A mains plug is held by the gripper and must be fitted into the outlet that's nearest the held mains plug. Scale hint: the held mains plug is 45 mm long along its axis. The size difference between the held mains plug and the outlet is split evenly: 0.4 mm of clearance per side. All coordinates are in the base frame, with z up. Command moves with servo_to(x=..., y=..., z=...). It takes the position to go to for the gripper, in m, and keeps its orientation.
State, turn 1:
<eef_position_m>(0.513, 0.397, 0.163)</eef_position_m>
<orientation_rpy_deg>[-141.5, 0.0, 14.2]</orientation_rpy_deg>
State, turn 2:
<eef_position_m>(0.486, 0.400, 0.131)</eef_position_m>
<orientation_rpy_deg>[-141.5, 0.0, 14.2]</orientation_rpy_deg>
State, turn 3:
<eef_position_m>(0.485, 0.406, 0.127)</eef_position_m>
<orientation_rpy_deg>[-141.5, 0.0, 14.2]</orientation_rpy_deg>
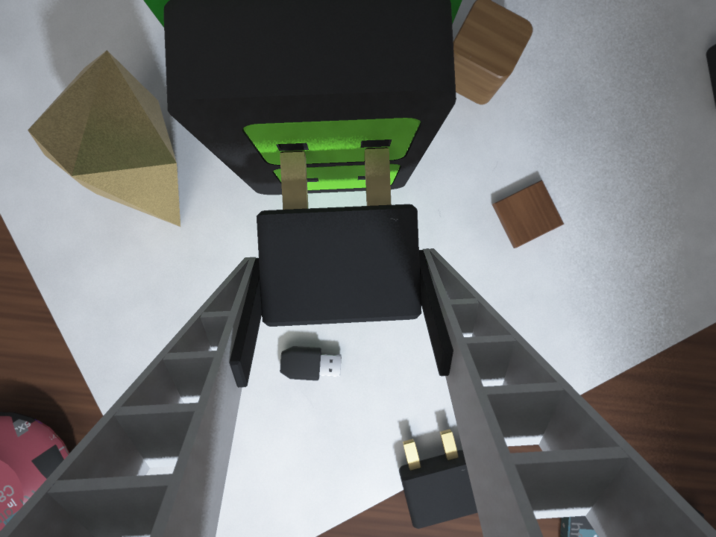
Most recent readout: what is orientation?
[-141.5, 0.0, 14.2]

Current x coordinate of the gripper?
0.485 m
